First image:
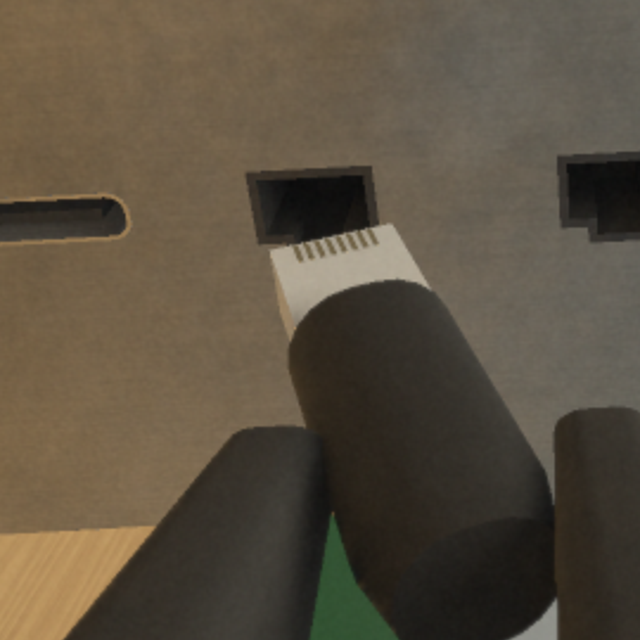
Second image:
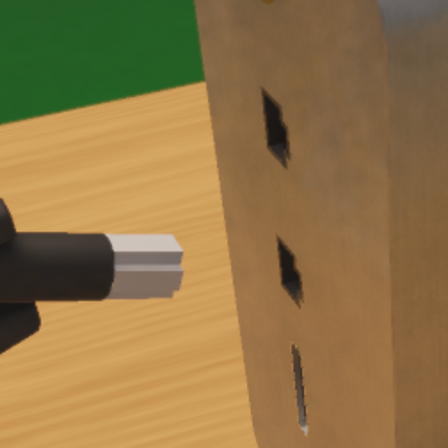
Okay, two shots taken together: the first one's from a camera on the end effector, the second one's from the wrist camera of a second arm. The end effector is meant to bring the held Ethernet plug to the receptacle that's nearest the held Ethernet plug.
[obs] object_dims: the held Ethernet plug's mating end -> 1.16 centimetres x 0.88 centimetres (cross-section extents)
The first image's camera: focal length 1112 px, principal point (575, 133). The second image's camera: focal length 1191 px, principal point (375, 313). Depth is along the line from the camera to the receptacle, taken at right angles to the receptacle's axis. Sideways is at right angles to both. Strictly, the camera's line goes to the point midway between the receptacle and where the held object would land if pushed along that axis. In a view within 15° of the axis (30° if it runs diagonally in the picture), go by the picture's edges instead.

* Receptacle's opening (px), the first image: (314, 205)
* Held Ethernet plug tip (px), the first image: (335, 266)
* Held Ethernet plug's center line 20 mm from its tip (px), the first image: (385, 375)
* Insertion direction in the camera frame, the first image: [-0.04, -0.40, 0.91]
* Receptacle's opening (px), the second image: (288, 271)
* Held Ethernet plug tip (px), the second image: (173, 266)
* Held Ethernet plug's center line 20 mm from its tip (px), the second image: (80, 267)
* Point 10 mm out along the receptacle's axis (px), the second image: (246, 285)
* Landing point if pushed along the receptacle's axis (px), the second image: (275, 232)
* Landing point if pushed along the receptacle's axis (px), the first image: (368, 160)
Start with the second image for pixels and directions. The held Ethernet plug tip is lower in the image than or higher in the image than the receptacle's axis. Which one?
Higher
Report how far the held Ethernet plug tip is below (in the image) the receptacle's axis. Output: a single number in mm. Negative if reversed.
-8.9
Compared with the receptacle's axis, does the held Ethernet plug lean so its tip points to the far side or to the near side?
Far side
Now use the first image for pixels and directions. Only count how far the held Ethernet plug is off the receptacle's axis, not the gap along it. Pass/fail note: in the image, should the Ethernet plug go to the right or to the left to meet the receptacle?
To the left
